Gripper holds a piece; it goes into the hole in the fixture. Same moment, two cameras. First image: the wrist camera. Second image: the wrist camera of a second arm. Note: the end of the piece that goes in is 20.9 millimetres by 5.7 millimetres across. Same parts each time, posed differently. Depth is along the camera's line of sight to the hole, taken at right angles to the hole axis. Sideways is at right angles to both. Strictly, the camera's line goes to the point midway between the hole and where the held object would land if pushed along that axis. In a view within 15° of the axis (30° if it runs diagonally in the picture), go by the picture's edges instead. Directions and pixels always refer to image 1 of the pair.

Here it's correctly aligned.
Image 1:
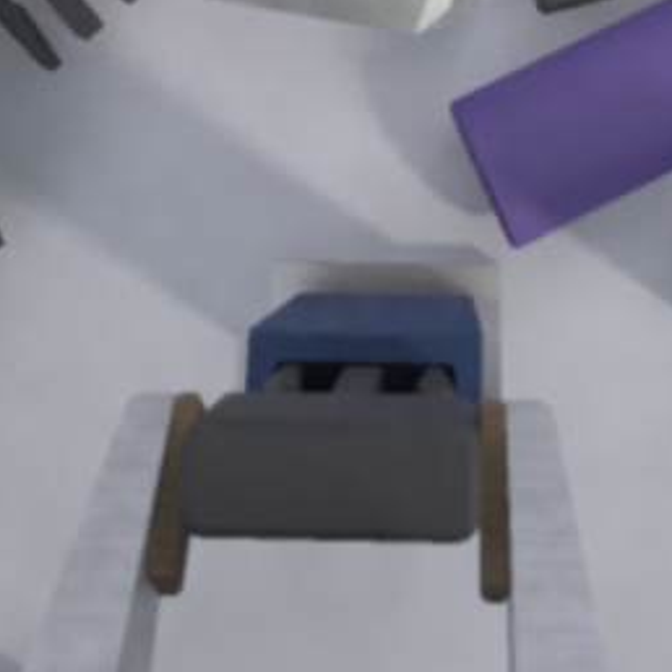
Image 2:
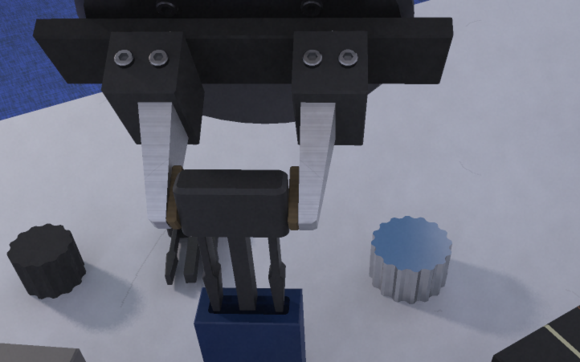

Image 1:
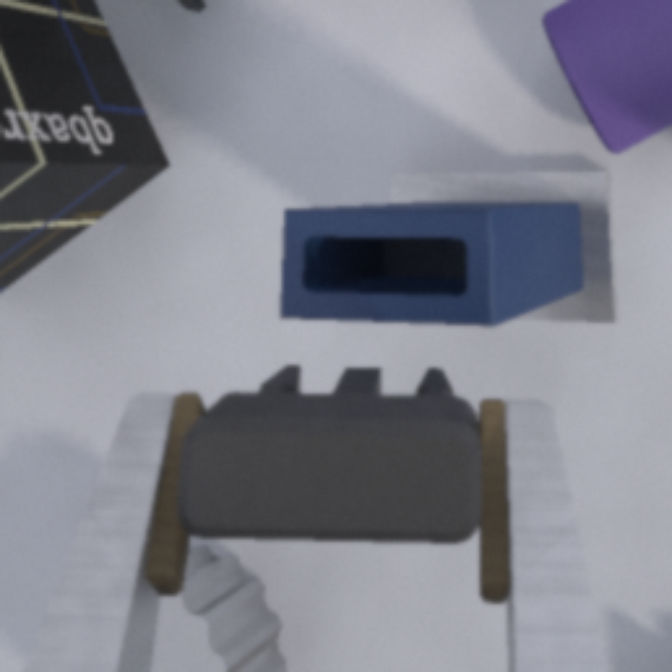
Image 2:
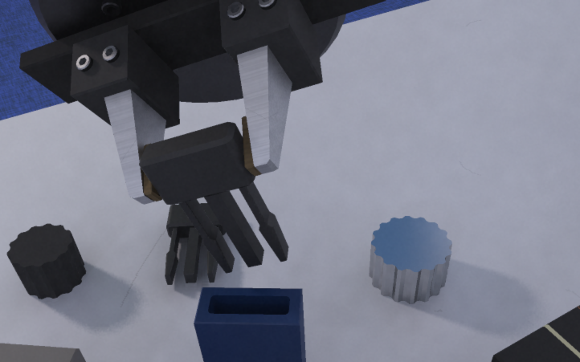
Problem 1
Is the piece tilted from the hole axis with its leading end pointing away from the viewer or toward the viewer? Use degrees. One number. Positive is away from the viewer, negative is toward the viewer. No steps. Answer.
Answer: 18
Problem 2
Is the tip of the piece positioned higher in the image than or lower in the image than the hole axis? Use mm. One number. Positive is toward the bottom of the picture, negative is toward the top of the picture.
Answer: 12.7
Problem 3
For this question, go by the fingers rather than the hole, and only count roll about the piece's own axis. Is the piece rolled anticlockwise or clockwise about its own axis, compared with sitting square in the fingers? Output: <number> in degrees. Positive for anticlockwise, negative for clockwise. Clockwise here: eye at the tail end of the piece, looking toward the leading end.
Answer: 0
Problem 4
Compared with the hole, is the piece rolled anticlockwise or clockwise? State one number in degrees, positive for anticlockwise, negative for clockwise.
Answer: -1

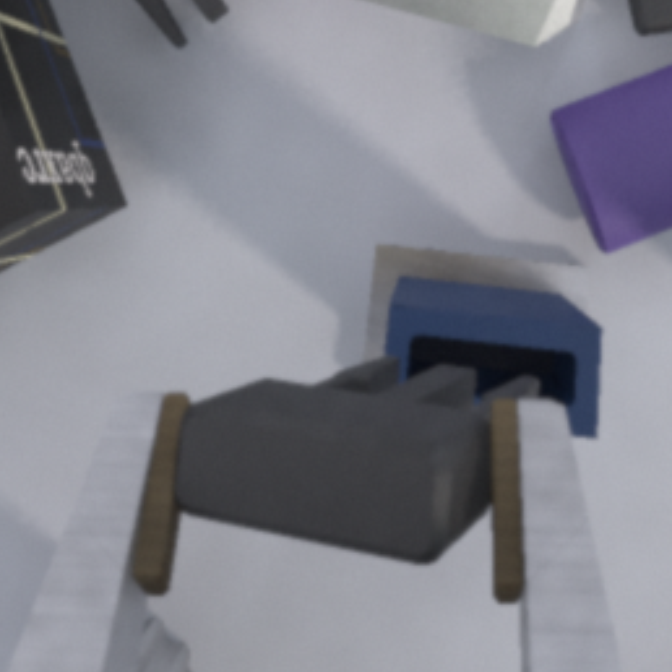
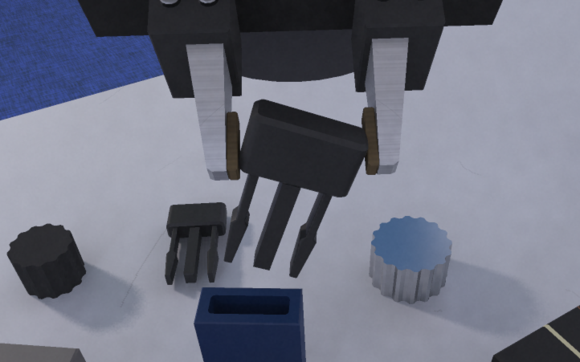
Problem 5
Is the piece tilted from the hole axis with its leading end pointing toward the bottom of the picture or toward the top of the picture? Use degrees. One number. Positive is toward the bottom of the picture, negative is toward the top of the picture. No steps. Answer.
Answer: 0
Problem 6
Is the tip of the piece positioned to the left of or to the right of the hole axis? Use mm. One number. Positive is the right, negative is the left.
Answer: -4.7
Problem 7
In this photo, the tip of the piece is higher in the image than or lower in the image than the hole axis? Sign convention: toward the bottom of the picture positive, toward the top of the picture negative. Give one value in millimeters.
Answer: 0.2
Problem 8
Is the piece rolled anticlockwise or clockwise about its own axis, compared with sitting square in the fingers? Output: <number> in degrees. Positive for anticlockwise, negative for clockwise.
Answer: -4
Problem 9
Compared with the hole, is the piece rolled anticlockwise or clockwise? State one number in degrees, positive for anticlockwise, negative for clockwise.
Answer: 1
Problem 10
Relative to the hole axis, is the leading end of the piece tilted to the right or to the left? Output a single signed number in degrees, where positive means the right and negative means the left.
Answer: 19
